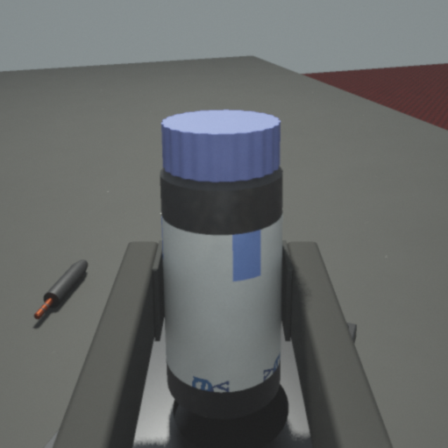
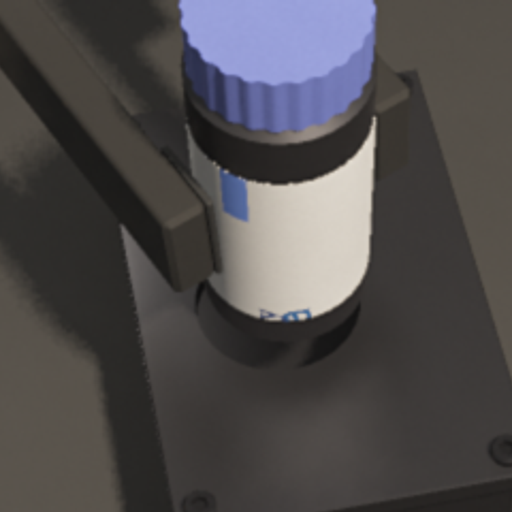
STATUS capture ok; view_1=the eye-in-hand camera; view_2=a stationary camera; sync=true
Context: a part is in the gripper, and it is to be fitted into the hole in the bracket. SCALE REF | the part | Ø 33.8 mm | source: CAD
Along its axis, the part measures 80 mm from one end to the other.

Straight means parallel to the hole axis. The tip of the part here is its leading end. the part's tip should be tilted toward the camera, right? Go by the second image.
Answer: yes
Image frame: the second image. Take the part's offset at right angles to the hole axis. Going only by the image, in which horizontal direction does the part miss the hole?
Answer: Rightward
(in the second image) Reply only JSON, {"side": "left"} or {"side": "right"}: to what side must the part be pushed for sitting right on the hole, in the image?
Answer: {"side": "left"}
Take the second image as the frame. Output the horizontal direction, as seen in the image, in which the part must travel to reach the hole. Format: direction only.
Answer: left
